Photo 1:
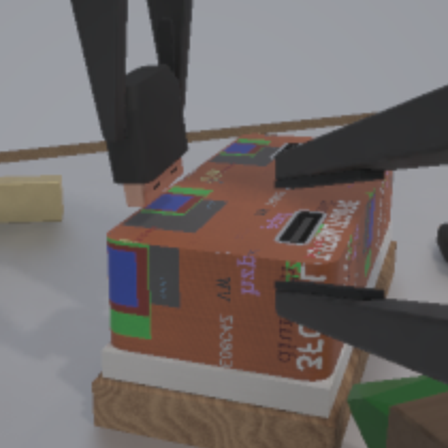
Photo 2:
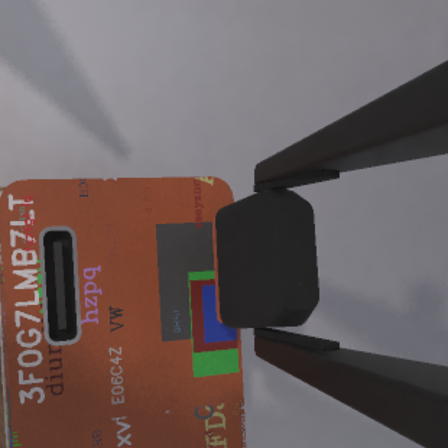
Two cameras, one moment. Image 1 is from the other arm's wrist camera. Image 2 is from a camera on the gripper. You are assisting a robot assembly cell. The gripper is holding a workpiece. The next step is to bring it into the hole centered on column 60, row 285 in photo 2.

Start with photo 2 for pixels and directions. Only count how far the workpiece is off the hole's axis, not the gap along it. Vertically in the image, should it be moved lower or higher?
Lower
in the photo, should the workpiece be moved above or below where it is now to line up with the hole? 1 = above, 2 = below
2
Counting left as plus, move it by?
45 mm
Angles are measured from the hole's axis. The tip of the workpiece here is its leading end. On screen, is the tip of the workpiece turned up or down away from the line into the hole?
down
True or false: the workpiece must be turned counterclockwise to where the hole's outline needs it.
True
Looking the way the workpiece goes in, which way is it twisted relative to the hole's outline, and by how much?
Clockwise, 3°
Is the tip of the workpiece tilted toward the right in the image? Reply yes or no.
no
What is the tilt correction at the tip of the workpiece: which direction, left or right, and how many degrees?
Right, 6°
